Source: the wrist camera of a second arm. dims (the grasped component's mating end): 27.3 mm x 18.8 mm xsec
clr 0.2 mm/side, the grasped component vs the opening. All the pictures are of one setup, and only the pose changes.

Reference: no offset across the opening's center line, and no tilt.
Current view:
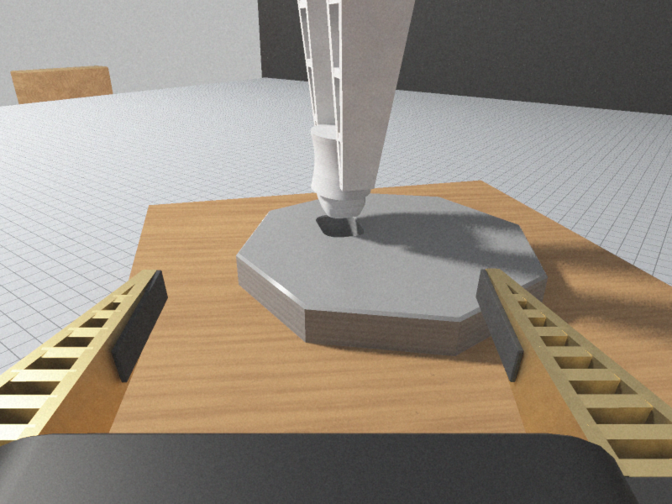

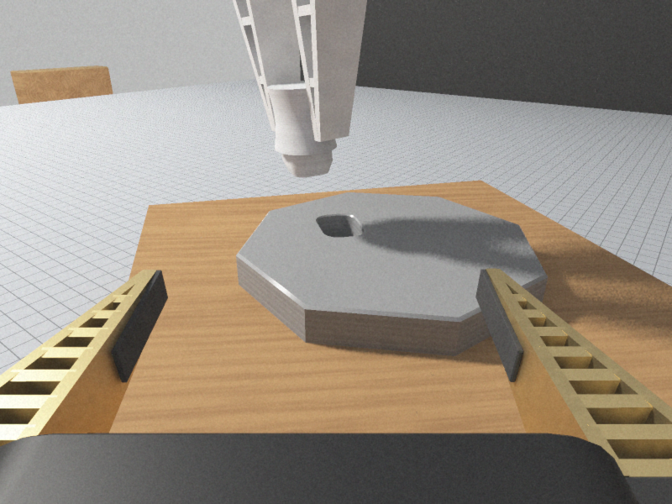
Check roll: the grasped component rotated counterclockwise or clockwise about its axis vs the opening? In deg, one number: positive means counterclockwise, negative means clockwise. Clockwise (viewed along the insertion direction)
4

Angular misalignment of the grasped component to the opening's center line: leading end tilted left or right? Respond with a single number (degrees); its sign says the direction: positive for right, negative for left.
5

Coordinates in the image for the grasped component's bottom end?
(307, 170)

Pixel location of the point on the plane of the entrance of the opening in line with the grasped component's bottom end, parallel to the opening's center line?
(308, 226)

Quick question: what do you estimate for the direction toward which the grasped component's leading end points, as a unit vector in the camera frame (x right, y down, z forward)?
[0.08, 0.91, 0.41]

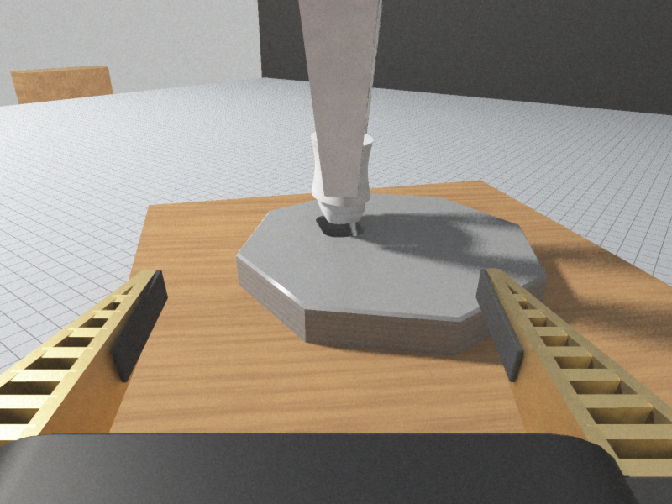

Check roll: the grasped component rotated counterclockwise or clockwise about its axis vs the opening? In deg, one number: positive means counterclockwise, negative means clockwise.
0

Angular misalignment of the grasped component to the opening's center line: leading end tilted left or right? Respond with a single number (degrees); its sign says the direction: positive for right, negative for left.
0

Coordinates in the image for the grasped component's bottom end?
(340, 214)

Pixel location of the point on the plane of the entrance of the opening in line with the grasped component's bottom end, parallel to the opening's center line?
(340, 224)

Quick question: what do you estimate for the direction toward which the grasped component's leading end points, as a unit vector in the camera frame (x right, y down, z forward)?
[-0.01, 0.90, 0.43]
